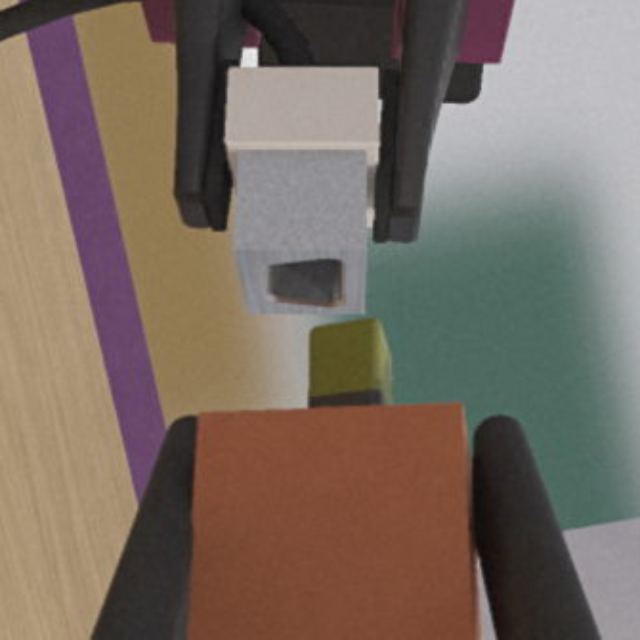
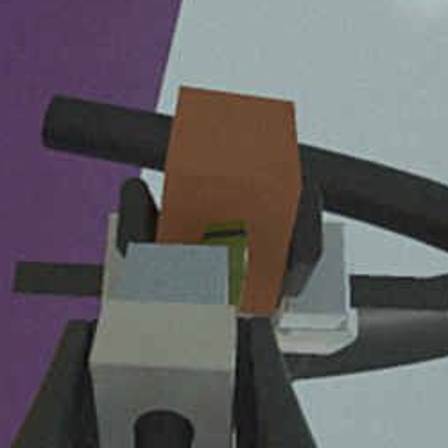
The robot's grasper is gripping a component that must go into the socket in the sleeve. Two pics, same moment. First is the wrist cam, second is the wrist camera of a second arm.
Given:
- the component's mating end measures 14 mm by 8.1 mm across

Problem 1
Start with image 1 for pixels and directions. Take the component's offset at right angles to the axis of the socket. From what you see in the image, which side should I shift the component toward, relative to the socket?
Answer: The left
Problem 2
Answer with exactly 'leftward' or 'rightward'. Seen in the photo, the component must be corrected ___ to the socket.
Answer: leftward
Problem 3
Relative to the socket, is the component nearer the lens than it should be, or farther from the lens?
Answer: Nearer
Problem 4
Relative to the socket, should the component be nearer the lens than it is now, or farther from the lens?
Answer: Farther
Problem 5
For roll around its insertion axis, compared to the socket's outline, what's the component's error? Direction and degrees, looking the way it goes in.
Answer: Counterclockwise 8°
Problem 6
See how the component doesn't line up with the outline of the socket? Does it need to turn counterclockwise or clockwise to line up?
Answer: clockwise
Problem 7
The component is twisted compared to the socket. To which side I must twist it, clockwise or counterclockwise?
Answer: Clockwise
